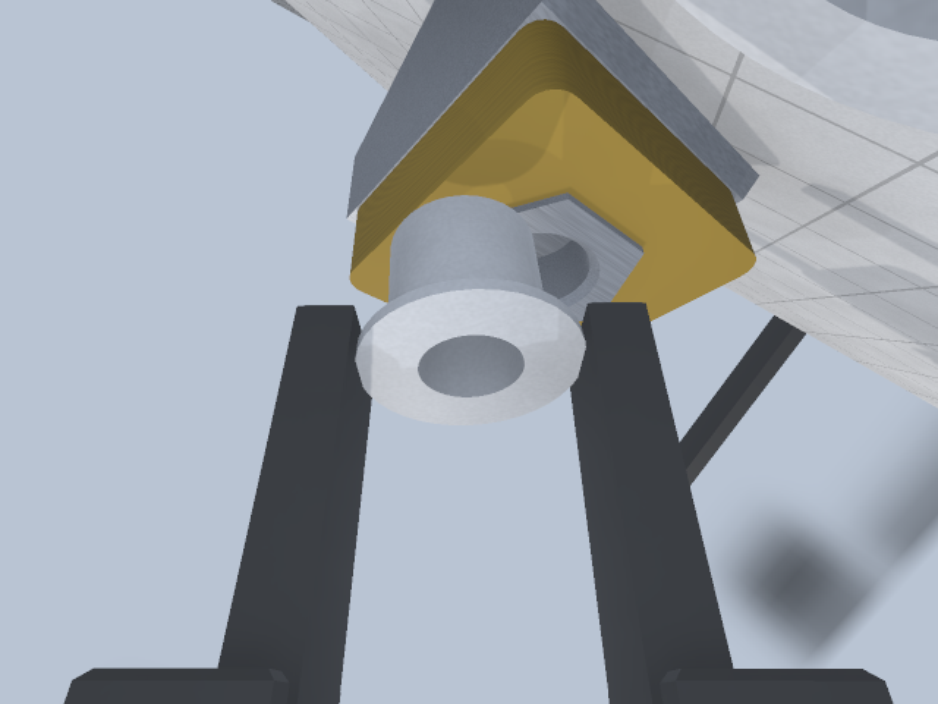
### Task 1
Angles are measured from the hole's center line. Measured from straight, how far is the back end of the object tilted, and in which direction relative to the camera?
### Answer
6°, toward the camera
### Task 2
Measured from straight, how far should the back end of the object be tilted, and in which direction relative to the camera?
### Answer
6°, away from the camera
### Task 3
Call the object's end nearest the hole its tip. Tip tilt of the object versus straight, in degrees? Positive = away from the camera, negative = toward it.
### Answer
+6°
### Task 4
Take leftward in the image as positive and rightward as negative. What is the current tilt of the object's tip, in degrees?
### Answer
3°
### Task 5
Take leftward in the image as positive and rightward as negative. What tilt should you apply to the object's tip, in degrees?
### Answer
-3°
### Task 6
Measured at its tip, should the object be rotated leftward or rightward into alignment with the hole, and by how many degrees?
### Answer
Rightward, 3°
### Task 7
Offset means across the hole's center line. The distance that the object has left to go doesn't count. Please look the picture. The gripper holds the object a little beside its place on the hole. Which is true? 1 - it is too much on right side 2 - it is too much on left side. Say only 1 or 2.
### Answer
2
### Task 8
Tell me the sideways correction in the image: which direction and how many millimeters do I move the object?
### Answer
Right, 13.9 mm
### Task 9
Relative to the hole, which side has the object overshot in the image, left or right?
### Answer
Left
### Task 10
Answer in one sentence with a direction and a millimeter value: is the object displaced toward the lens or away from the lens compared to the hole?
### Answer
It is displaced 26.2 mm toward the lens.
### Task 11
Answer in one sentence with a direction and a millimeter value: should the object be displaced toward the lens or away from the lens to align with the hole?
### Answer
It should be displaced 26.2 mm away from the lens.
